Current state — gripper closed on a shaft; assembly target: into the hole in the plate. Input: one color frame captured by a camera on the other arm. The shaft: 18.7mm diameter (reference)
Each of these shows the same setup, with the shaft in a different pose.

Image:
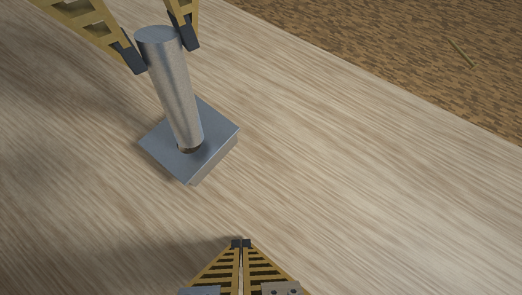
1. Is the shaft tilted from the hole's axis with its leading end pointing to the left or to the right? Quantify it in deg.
left, 2°

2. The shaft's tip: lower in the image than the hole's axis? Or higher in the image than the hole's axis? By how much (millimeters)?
lower, 2 mm

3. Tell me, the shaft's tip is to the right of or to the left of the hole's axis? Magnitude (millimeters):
right, 5 mm
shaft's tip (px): (190, 137)

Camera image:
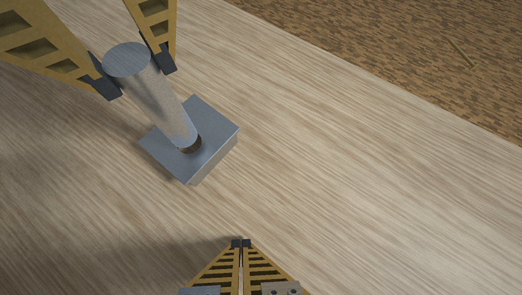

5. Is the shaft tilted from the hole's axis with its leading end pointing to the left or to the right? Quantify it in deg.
0°

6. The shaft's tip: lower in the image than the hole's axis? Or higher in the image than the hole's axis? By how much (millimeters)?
0 mm

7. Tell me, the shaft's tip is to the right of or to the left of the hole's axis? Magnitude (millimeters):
0 mm
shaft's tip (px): (184, 135)

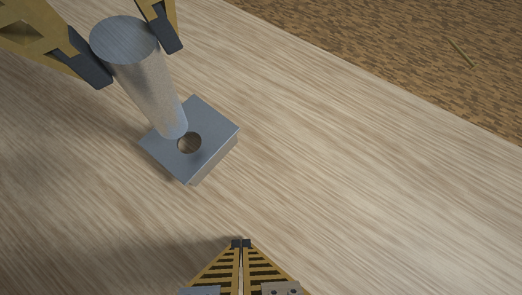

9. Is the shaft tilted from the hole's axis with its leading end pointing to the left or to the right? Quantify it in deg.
left, 10°

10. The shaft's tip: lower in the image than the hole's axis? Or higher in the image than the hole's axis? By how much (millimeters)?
lower, 1 mm

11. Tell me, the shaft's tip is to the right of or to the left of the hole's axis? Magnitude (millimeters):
left, 2 mm
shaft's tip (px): (172, 125)

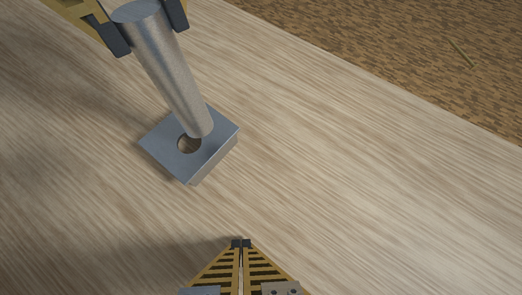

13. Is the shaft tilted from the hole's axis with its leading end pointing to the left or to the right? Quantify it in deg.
right, 6°

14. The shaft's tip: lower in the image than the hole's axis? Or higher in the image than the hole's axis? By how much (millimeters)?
higher, 1 mm

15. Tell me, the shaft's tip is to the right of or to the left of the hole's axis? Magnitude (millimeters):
right, 14 mm
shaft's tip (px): (199, 126)

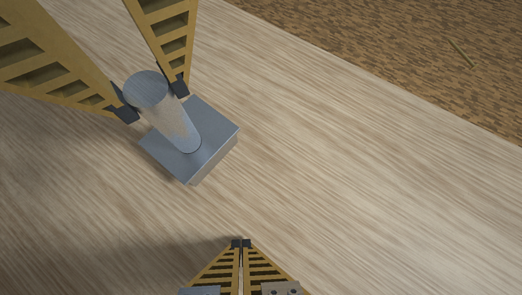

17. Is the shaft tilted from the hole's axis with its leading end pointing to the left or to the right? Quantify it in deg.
left, 3°

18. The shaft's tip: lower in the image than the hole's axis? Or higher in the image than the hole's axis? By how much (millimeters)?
0 mm

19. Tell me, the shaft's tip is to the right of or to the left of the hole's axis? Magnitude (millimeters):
0 mm
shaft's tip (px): (188, 141)

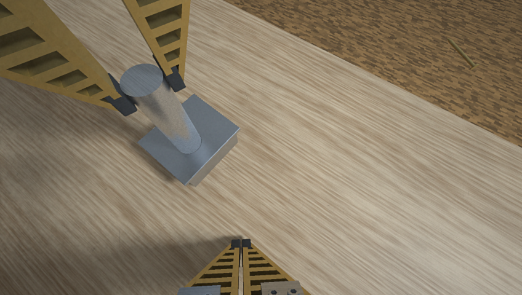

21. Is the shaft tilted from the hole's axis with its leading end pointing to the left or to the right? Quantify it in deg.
0°

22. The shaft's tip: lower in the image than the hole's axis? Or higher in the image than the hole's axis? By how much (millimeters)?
0 mm

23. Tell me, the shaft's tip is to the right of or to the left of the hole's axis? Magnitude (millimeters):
0 mm
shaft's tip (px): (189, 142)

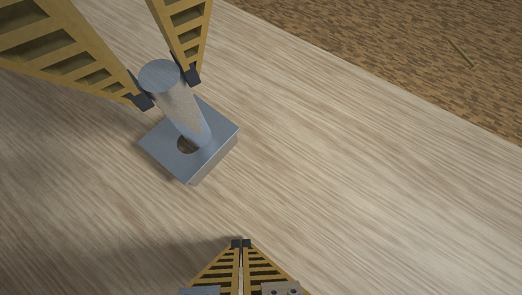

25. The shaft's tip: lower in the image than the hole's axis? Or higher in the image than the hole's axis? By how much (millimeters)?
higher, 5 mm

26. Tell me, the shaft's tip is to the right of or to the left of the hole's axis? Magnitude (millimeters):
right, 7 mm
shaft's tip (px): (199, 135)
